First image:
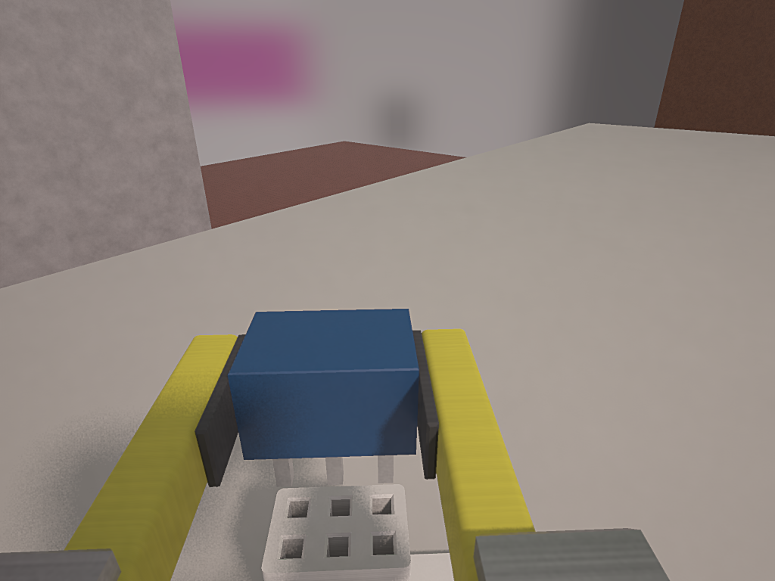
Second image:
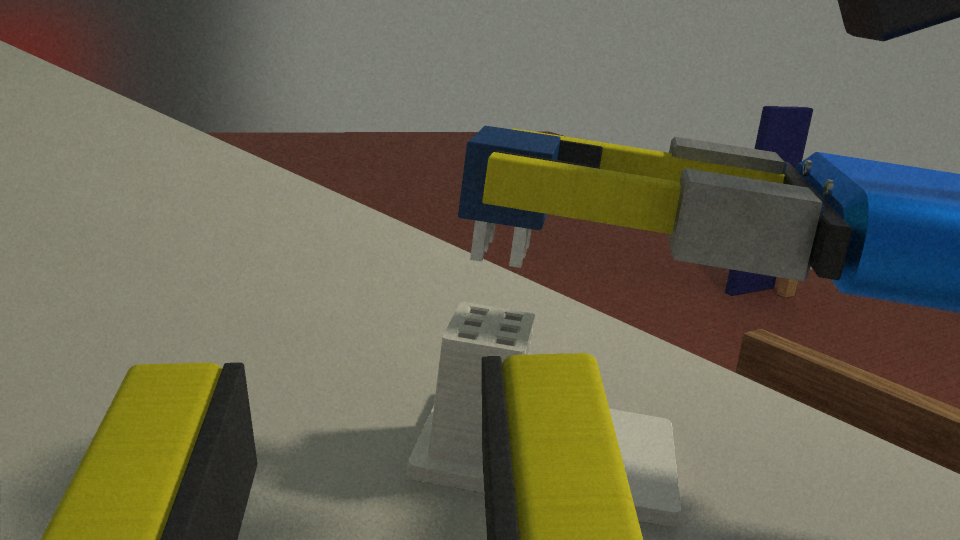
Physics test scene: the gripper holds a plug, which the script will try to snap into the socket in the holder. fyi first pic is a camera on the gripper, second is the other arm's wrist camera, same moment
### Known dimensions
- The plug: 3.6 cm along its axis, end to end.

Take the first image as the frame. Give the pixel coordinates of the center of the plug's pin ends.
[337, 459]

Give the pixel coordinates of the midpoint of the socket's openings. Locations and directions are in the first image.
[338, 524]

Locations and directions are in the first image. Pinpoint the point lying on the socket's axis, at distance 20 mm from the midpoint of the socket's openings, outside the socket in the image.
[334, 472]

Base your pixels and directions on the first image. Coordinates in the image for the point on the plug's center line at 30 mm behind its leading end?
[330, 361]

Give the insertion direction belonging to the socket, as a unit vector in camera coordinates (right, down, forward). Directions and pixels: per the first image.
[0.01, 0.90, 0.44]

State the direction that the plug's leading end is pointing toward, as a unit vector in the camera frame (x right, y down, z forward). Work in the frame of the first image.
[0.00, 0.90, 0.44]

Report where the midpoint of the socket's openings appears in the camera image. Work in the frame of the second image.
[490, 325]

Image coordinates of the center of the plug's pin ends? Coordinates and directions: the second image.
[500, 252]

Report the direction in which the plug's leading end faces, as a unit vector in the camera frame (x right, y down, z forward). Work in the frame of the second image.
[-0.13, 0.95, 0.28]

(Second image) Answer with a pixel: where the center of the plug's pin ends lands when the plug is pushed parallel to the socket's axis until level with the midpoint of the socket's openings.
[491, 324]

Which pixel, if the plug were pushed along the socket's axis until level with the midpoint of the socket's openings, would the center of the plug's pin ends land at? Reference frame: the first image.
[341, 524]

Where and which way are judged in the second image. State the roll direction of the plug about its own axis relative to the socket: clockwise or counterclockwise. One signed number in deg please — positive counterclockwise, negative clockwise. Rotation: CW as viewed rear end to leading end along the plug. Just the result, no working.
0

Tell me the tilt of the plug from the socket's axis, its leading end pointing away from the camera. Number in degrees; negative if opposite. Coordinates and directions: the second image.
0

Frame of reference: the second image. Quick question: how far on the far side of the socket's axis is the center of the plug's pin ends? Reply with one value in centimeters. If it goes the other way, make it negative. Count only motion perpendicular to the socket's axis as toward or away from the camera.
0.08
